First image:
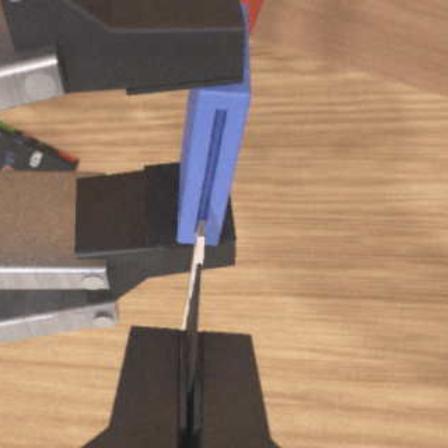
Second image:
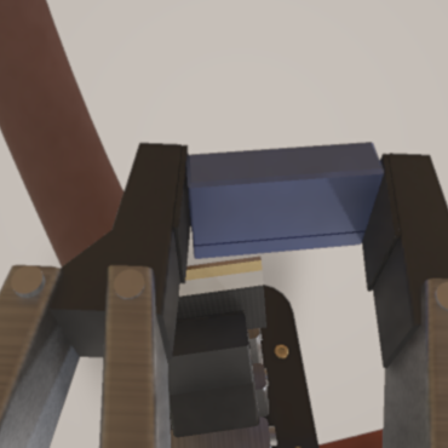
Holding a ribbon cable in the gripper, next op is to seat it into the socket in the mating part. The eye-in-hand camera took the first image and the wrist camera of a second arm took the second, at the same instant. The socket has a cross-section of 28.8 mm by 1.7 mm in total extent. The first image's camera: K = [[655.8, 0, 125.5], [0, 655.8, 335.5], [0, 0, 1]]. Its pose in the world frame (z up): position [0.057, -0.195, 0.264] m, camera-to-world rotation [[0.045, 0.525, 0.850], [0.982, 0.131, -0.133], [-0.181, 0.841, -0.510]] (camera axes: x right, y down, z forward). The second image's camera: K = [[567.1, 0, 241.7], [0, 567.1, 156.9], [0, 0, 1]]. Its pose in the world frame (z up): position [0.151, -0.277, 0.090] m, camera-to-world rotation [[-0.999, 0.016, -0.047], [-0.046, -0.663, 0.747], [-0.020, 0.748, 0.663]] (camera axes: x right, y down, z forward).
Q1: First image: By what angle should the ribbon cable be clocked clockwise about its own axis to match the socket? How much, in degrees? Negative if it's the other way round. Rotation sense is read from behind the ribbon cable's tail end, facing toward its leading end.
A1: 0

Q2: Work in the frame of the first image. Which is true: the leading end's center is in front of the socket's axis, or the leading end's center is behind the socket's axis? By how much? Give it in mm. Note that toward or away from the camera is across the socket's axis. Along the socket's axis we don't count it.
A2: behind, 16.9 mm

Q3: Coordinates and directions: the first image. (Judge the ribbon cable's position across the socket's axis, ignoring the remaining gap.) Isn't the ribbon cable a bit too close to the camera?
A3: No

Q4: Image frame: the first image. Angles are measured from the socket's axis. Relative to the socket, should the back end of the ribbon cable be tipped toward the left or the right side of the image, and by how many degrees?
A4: Toward the right side, 2 degrees

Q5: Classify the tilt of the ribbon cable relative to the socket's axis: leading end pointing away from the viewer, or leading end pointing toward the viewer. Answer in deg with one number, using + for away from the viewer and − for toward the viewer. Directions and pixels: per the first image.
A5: 5

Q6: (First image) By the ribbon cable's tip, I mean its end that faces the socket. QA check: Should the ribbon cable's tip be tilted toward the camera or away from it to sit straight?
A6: The tip should be tilted 5° toward the camera.

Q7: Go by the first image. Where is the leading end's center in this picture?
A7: (192, 275)

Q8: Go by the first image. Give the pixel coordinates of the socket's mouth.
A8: (209, 179)

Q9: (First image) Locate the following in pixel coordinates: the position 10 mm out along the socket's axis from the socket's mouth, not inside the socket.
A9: (209, 224)

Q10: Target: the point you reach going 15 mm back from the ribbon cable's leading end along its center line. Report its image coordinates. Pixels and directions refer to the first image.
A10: (188, 339)

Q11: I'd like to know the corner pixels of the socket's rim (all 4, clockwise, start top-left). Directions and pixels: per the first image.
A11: (216, 110), (227, 111), (203, 235), (194, 234)

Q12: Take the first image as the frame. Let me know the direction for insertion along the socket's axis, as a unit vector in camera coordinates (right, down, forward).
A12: [0.07, -0.85, 0.52]

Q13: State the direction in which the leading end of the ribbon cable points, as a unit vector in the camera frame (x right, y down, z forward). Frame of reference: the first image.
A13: [0.11, -0.80, 0.59]

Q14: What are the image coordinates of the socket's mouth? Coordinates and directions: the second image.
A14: (275, 237)

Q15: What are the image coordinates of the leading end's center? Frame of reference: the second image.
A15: (196, 266)

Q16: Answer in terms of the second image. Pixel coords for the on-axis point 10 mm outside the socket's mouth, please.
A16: (273, 262)

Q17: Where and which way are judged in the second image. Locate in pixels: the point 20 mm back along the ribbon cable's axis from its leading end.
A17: (207, 312)

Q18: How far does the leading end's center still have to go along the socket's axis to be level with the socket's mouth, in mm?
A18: 7.7 mm

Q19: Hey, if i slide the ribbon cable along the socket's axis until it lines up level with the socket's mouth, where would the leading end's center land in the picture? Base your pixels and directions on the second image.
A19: (195, 247)

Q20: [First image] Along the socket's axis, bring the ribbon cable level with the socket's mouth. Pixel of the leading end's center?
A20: (193, 243)

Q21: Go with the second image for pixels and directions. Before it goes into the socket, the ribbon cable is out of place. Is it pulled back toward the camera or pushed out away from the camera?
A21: Pulled back

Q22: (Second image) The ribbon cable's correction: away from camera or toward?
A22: Away from the camera.

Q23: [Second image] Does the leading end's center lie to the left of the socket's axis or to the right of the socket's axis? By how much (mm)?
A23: left, 16.8 mm

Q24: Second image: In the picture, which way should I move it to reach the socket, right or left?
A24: right
